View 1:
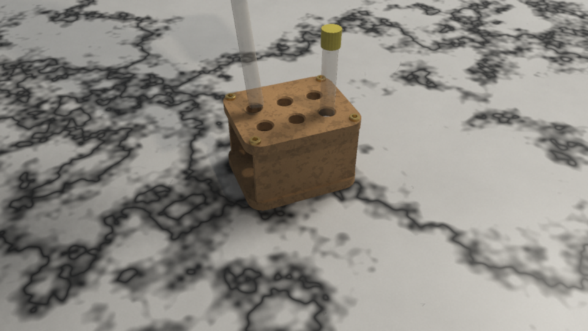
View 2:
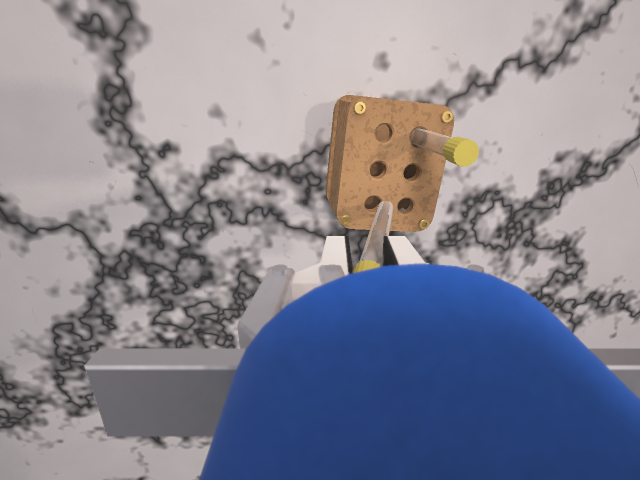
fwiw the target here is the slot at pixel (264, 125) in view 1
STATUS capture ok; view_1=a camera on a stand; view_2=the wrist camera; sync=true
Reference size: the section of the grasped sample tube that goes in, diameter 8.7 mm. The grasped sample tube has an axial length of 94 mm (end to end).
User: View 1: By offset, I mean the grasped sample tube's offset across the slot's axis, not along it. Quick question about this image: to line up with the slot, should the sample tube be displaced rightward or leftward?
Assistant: It should be displaced rightward.
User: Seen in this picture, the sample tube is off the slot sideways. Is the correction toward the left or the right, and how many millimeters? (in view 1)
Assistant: Toward the right, 4.0 mm
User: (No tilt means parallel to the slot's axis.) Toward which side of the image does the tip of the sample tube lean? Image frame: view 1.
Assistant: Right
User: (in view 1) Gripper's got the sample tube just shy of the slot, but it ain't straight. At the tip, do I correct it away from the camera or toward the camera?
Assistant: Away
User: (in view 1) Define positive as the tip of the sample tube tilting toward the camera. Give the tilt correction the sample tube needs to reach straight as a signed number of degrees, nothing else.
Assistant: -19
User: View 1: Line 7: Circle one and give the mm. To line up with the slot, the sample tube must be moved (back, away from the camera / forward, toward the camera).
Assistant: Forward, toward the camera, 12.9 mm
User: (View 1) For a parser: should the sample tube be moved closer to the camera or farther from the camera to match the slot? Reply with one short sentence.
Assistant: It should be moved closer to the camera.
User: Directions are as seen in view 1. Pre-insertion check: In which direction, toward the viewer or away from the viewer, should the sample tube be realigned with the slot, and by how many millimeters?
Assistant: Toward the viewer, 12.9 mm
